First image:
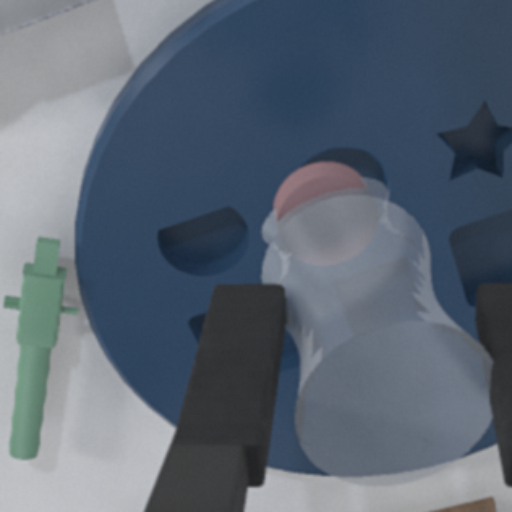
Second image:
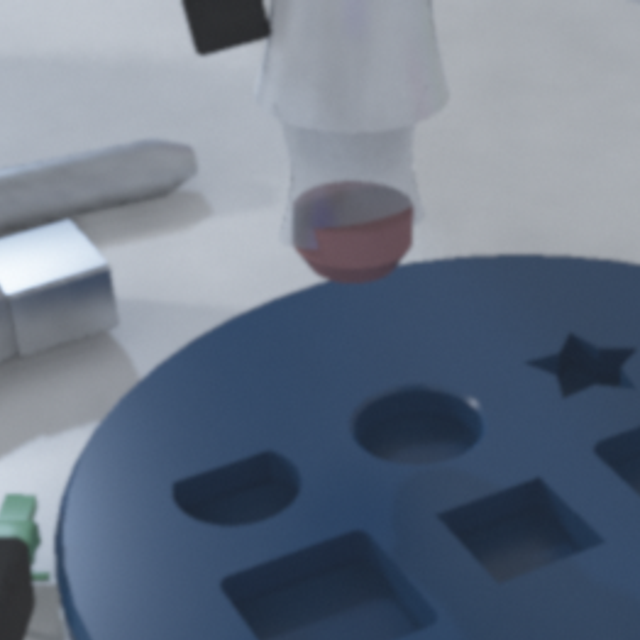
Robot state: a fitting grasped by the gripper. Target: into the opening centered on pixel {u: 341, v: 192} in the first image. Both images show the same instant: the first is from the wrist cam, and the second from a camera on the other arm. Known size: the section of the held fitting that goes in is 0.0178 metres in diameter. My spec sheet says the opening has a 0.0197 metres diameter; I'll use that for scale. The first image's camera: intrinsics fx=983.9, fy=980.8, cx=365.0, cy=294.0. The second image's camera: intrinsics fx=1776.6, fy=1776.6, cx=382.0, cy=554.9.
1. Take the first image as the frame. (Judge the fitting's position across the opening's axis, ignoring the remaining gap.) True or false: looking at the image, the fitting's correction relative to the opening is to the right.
True

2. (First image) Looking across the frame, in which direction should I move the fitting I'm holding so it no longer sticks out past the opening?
To the right.

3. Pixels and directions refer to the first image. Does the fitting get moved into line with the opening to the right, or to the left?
right

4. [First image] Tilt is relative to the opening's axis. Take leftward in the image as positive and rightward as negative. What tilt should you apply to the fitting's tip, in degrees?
-3°

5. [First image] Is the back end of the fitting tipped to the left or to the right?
right

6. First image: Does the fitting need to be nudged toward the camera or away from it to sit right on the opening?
Away from it

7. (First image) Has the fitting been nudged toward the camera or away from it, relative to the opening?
Toward it

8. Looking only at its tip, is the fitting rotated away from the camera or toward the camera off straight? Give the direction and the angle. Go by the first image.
Away from the camera, 2°
